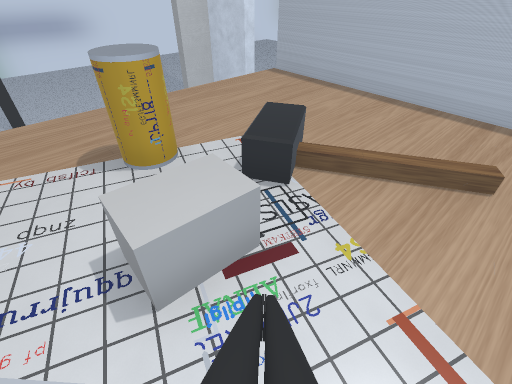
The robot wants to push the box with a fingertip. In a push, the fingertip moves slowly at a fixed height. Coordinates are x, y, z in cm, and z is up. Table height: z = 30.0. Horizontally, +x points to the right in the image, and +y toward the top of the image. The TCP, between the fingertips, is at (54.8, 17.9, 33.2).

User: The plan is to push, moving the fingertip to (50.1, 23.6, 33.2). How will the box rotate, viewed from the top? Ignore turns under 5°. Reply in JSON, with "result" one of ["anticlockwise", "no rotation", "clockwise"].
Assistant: {"result": "no rotation"}

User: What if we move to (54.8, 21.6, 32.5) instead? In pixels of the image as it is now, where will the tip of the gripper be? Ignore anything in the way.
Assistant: (262, 261)

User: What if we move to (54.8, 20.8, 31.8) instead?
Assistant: (262, 278)

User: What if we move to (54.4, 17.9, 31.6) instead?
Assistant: (255, 322)

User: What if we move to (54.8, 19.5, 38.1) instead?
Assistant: (265, 223)

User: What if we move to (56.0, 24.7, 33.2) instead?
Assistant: (277, 222)
